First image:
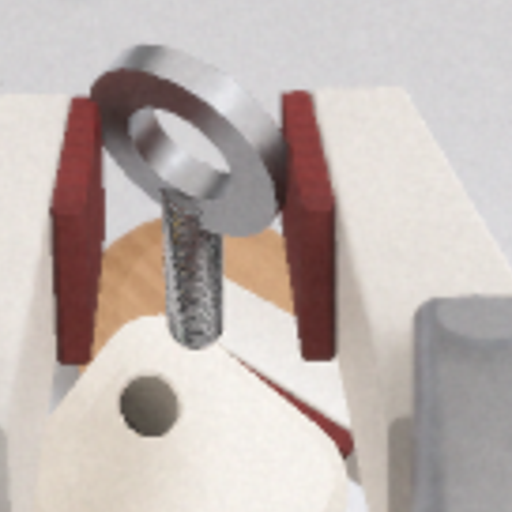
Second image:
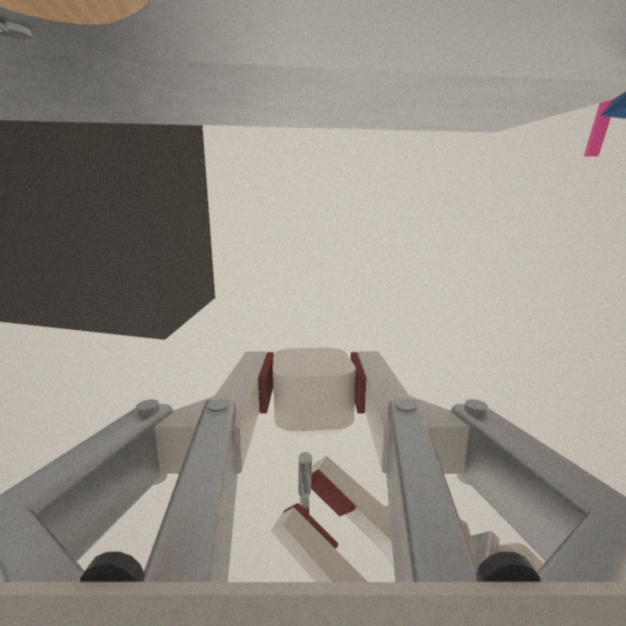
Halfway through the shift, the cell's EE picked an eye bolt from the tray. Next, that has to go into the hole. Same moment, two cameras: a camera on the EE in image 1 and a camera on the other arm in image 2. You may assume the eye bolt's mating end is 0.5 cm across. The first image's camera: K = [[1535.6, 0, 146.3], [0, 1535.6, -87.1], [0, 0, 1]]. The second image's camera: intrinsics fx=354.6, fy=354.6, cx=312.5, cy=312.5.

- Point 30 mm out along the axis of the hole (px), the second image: [306, 484]
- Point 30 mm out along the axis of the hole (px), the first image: [244, 302]
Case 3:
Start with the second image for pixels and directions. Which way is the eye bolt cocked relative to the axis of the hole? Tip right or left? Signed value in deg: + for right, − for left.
1
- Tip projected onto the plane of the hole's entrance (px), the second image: [304, 403]
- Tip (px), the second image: [305, 457]
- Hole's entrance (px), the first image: [150, 405]
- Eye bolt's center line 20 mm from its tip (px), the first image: [192, 189]
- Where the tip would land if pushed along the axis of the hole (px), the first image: [137, 392]
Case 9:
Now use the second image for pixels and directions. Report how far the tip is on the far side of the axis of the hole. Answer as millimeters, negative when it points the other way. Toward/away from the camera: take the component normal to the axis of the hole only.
1.7
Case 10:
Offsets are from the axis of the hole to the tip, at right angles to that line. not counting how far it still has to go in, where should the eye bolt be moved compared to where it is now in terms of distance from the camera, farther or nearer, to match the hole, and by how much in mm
nearer, 1.7 mm
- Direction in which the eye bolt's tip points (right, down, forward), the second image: [0.03, -0.86, -0.51]
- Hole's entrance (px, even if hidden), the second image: [305, 405]
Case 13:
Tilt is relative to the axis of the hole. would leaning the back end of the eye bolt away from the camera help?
no
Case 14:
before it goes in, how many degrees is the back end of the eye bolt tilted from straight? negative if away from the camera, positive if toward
-20°
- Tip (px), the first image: [195, 325]
